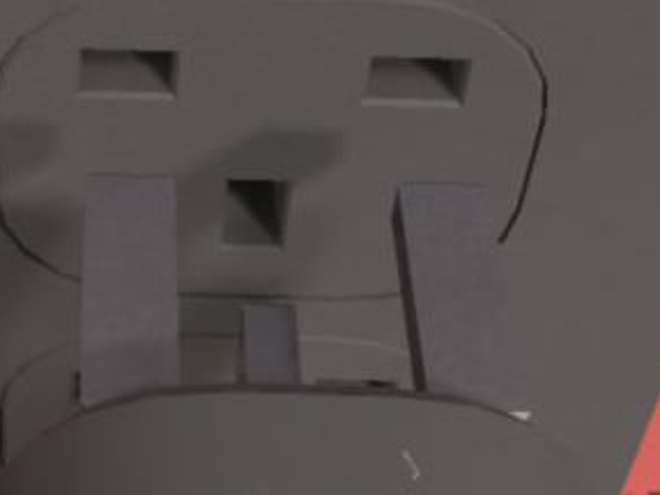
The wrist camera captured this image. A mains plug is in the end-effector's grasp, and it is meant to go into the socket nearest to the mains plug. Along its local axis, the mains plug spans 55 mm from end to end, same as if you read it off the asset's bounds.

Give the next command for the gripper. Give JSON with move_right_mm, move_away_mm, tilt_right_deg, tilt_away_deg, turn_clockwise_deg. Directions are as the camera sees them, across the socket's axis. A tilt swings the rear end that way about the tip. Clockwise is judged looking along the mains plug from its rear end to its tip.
{"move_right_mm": -0.3, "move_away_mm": 0.3, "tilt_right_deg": 0, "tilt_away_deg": 0, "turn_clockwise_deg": 0}
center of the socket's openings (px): [261, 158]
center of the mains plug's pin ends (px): [272, 271]
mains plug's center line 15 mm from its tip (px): [285, 456]
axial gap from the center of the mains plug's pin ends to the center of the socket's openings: 10.9 mm
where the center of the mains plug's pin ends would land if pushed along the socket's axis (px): [264, 156]
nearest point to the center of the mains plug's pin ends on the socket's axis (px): [269, 273]
